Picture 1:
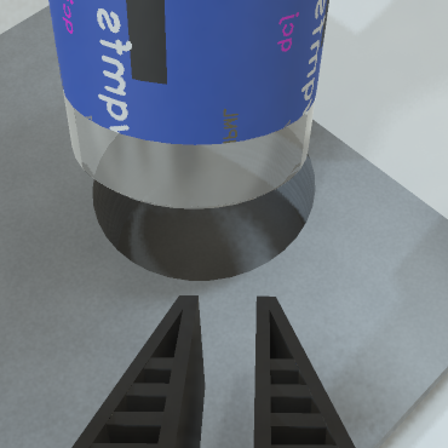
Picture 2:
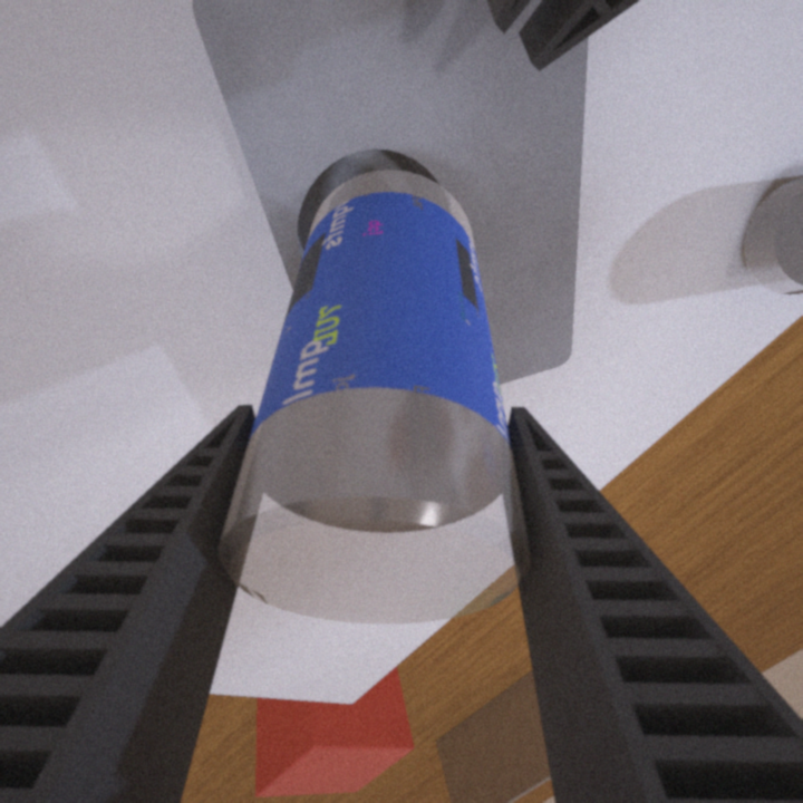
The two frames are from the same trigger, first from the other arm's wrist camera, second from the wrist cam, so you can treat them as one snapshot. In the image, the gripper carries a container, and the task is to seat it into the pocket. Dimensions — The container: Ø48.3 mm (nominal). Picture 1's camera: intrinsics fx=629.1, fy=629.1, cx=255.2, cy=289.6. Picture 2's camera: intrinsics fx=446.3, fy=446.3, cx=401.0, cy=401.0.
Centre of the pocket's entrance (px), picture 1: (204, 182)
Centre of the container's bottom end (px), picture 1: (192, 144)
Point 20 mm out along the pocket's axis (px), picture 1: (196, 122)
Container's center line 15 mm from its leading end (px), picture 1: (191, 76)
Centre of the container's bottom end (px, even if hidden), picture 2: (391, 251)
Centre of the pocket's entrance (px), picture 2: (377, 238)
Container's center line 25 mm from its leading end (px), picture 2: (389, 301)
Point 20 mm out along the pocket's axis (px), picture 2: (390, 257)
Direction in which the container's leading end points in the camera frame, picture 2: [0.01, -0.75, 0.66]
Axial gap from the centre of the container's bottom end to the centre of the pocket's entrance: 14 mm
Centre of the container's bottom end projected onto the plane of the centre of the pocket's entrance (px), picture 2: (382, 238)
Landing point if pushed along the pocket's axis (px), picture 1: (198, 185)
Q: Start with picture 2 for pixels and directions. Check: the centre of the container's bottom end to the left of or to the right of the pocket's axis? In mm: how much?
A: 2 mm right
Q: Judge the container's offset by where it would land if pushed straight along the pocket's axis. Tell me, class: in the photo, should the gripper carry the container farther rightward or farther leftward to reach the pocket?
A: It should carry it farther leftward.
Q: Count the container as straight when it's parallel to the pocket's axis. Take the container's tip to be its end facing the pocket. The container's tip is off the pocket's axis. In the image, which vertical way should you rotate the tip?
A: Down
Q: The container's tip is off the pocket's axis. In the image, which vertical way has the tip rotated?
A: Up
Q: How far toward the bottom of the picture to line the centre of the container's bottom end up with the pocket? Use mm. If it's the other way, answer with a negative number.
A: 0
